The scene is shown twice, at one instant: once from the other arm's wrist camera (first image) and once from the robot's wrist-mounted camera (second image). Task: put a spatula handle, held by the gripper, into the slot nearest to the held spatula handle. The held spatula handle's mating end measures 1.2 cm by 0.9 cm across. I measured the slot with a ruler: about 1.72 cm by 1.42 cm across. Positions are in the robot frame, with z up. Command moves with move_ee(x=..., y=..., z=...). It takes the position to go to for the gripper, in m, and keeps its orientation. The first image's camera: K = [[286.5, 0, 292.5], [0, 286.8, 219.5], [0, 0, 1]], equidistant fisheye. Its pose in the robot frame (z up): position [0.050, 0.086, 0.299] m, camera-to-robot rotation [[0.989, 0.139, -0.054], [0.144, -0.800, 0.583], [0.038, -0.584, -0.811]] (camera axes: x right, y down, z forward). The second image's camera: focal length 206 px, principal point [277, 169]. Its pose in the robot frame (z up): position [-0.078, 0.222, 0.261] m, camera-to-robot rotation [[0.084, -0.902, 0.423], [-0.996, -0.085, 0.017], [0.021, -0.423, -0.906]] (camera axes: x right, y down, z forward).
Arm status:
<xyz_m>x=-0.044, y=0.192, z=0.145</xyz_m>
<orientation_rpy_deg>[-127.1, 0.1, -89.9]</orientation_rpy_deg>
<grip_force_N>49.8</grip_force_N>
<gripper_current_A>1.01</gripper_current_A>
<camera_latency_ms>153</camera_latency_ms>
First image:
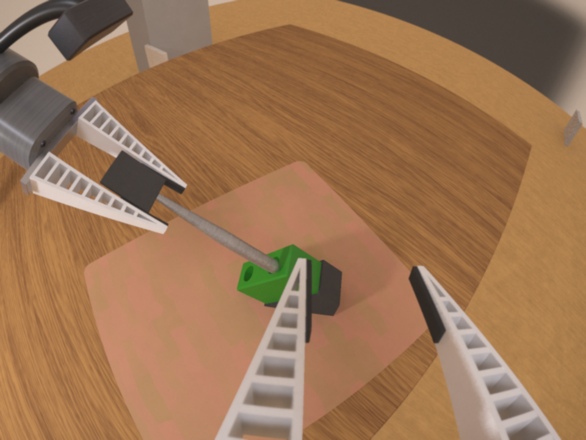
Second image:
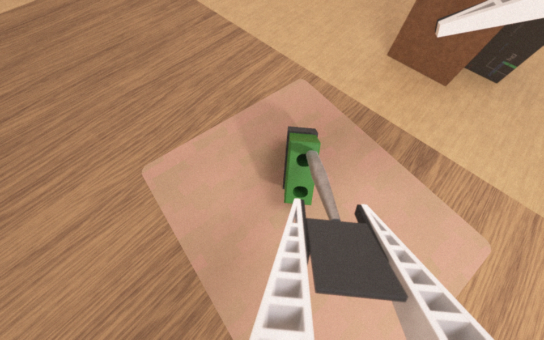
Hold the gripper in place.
move_ee(x=-0.044, y=0.192, z=0.145)
